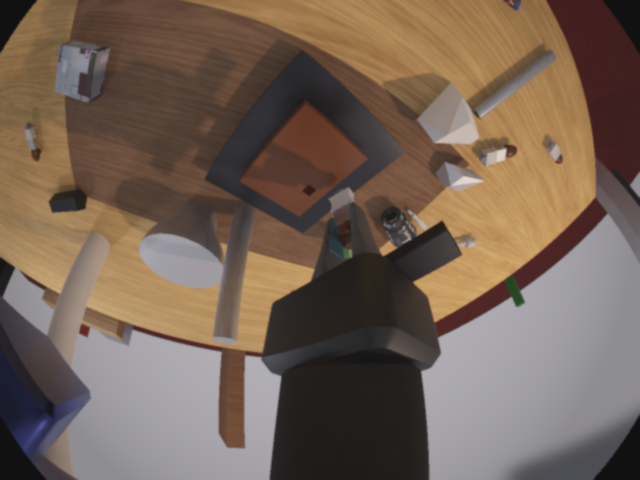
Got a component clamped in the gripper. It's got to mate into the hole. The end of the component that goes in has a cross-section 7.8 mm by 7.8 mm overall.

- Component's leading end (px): [340, 191]
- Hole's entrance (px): [309, 190]
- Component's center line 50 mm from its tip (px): [350, 240]
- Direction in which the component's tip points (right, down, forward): [-0.07, -0.75, 0.66]
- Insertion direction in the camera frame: [-0.07, -0.75, 0.66]
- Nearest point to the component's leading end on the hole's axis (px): [309, 196]
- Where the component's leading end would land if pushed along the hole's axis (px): [339, 186]
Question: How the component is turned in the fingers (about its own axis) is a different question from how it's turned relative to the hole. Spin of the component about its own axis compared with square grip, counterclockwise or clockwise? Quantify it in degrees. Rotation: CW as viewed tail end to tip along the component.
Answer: Unclear from this view: probably between 15° clockwise and 16° counterclockwise. A closer look or another angle would help.
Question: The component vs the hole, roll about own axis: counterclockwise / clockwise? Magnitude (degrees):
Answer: Can't tell exactly from this view: probably between 25° clockwise and 6° counterclockwise. A closer look or another angle would help.
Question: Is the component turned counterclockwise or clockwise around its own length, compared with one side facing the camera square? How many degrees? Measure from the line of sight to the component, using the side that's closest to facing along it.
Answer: Hard to tell from this view: probably between 14° counterclockwise and 45° counterclockwise. A closer look or another angle would help.
